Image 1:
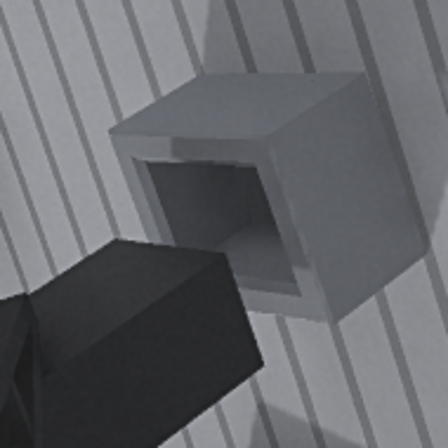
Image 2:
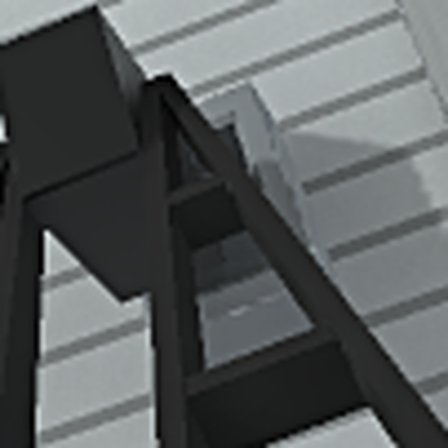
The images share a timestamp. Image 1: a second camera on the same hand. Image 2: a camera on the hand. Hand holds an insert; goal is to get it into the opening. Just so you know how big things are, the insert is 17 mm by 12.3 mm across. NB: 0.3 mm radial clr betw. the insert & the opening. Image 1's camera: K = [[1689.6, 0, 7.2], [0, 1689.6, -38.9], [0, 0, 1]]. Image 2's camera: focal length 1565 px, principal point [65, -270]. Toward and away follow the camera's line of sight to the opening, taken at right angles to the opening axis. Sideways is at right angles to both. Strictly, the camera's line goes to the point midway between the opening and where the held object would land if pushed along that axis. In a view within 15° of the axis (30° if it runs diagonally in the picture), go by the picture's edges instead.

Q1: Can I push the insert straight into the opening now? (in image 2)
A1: No. Shift the insert 4 mm to the right and 3 mm toward the top of the picture. Then guide it straight in.
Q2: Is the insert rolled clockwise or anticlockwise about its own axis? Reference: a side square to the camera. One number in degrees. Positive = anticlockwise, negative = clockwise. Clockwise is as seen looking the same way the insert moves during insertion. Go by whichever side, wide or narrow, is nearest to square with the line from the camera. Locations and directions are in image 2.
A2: -22
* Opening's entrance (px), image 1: [213, 224]
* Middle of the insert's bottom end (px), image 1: [190, 297]
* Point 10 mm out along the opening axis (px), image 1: [145, 270]
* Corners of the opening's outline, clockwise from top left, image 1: [138, 164], [251, 170], [293, 288], [178, 272]
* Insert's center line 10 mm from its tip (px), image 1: [119, 347]
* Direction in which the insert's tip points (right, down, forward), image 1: [0.75, -0.38, 0.54]
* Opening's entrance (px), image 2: [204, 207]
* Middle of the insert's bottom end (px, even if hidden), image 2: [153, 212]
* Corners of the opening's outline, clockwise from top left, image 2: [131, 161], [231, 119], [282, 257], [175, 301]
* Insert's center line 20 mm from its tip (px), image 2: [96, 143]
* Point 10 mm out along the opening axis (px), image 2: [179, 175]
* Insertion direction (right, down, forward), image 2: [0.33, 0.58, 0.74]
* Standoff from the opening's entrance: 7 mm
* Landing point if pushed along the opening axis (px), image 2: [170, 233]
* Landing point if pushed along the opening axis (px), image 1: [236, 265]
